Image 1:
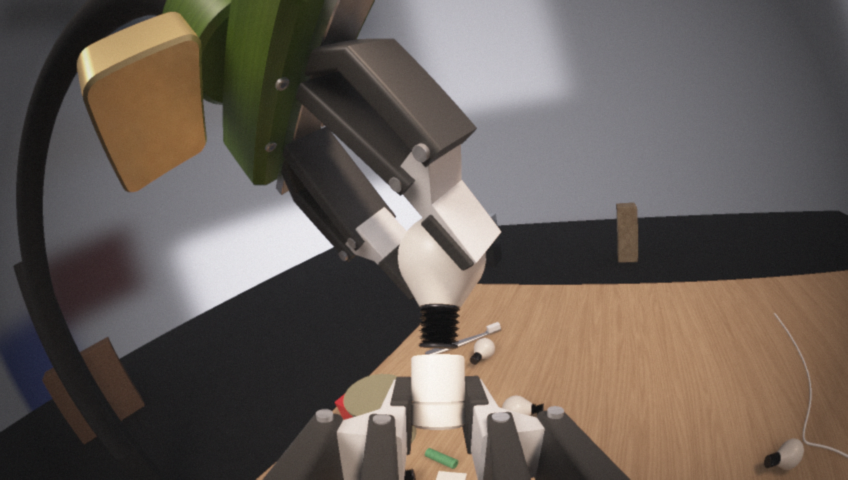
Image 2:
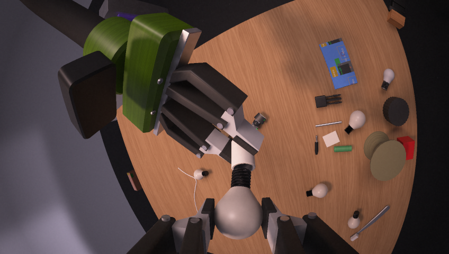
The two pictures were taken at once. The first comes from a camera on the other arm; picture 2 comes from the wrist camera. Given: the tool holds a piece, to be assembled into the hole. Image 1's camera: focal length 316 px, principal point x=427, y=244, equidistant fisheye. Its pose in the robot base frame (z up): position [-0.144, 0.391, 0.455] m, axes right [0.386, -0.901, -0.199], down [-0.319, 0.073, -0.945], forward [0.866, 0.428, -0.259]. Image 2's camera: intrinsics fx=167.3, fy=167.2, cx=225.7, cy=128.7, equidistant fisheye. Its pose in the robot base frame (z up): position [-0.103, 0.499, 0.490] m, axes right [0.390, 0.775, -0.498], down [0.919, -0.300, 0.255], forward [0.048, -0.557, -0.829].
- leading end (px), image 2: x=241, y=171
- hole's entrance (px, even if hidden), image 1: x=437, y=357
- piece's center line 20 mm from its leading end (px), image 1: x=440, y=290
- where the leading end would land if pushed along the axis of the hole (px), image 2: x=241, y=168
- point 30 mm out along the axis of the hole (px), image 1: x=437, y=274
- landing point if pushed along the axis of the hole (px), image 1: x=438, y=356
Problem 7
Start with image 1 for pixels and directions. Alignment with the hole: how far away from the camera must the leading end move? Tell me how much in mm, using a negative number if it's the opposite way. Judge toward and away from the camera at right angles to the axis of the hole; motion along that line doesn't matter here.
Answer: 1.5
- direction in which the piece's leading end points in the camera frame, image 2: [0.10, -0.76, 0.64]
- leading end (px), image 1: x=438, y=347
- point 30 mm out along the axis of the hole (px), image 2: x=244, y=208
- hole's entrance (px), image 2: x=243, y=168
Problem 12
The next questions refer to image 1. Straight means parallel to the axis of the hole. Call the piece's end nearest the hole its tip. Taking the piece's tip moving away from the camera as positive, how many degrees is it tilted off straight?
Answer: 4°
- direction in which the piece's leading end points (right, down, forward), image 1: [-0.05, 0.93, -0.36]
